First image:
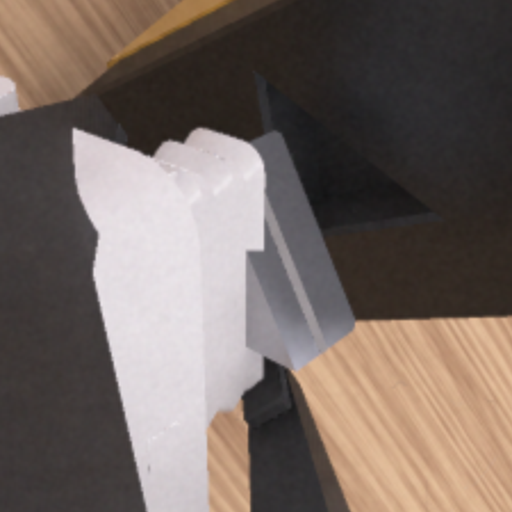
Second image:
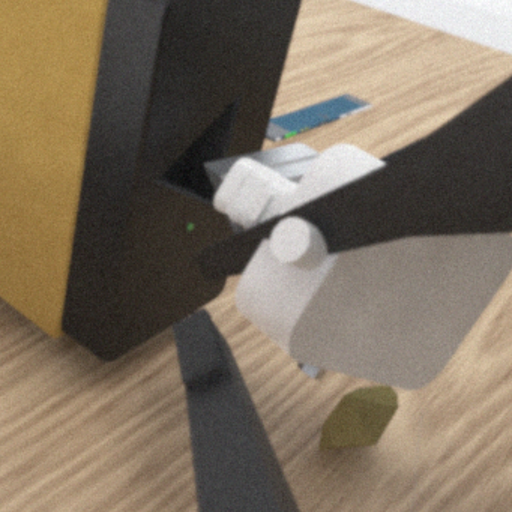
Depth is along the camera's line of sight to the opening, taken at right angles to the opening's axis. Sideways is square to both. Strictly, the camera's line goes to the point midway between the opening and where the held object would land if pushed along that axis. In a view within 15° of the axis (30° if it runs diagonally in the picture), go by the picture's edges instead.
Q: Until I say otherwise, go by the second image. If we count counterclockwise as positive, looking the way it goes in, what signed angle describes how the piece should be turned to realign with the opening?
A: 27.3°

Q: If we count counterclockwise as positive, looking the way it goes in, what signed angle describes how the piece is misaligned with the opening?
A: -27.3°

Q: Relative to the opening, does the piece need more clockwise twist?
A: No.

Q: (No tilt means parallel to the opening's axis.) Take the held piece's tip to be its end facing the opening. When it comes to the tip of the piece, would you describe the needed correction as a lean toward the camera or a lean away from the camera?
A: Toward

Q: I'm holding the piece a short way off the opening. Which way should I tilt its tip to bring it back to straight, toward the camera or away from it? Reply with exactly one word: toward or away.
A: toward

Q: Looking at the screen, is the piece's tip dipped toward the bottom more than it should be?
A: No

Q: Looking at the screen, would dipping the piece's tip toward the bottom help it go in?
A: Yes

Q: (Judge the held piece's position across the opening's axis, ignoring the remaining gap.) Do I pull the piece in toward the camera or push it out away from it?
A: Pull it in toward the camera, 1.7 mm.

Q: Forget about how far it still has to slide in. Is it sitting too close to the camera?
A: No

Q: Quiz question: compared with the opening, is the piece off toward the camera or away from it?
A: Away from it
